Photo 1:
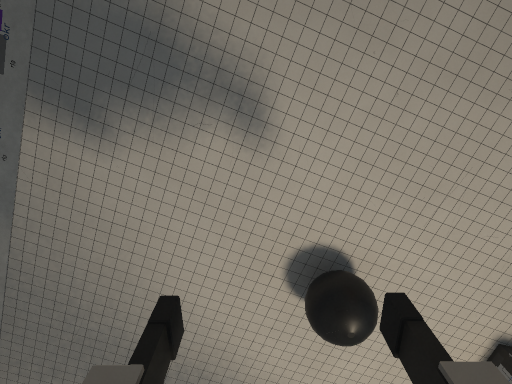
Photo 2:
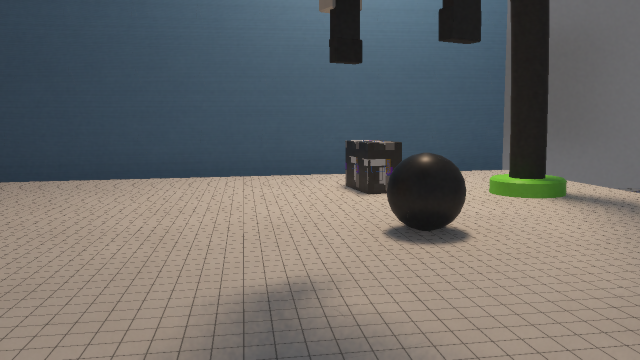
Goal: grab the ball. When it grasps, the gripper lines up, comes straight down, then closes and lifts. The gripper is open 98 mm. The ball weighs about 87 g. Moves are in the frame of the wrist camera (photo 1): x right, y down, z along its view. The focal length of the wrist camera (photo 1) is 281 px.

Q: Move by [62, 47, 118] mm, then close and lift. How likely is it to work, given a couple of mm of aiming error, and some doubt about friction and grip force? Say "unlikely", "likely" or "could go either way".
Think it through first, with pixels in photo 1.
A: Open fingertips: [283, 309] and [391, 308]
Their height above the table: 37 mm
Way in: clear.
The fingers overlap it by 28 mm from their tips.
Width at the pads: 63 mm
Once gripped, the pads press on it about 10° from head-on.
Weight: about 87 g
Center of mass: [340, 306], 2 mm horizontally from the middle of where it's gripped
The pads can hold that.
Answer: likely

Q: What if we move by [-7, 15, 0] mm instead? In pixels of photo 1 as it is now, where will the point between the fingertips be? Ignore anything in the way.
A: [266, 342]

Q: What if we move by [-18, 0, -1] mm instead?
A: [245, 313]

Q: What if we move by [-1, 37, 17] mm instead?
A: [277, 367]

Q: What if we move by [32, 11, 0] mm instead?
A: [346, 335]
